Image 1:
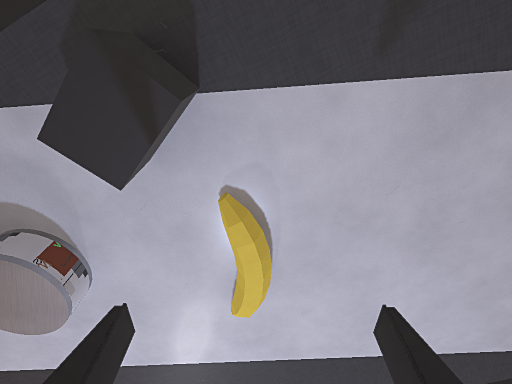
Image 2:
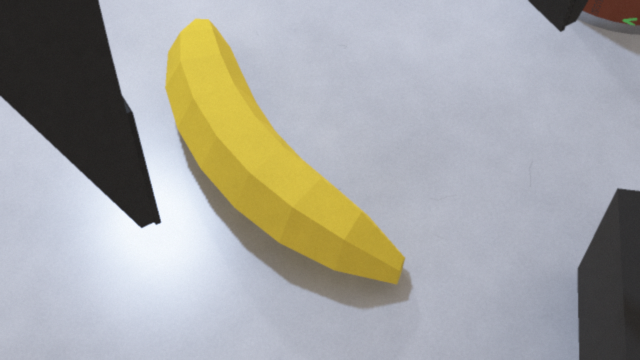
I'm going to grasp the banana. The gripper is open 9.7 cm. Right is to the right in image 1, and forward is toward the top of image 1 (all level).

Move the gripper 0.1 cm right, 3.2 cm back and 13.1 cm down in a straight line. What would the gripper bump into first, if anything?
The table
